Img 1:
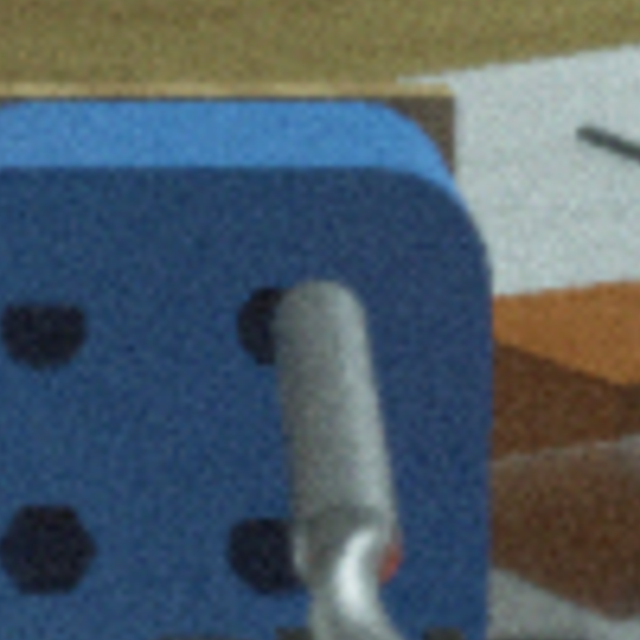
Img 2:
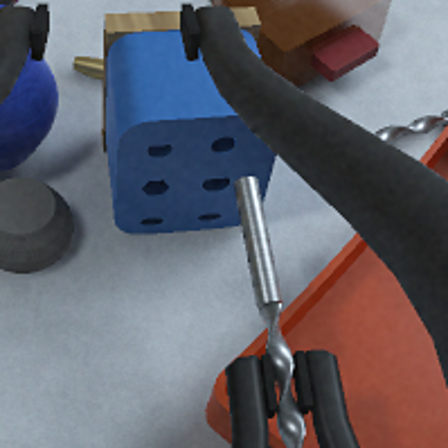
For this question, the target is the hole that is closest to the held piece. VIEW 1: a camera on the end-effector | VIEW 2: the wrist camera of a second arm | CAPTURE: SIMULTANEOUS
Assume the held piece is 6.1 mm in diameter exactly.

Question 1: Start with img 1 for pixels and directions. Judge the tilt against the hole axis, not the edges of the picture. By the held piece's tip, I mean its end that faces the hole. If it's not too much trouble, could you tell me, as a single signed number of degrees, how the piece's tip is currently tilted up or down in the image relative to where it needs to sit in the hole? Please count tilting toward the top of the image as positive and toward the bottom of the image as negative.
+10°

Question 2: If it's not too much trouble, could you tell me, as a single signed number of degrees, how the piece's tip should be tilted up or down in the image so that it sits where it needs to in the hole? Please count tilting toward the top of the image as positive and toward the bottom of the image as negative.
-10°

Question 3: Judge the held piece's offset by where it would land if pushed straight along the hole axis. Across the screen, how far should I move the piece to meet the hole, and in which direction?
2.2 mm to the left

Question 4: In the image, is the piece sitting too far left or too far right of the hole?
Right

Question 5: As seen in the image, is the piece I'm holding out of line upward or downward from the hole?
upward

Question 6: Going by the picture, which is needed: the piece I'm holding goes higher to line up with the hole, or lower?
lower

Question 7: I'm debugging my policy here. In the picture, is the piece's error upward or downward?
Upward
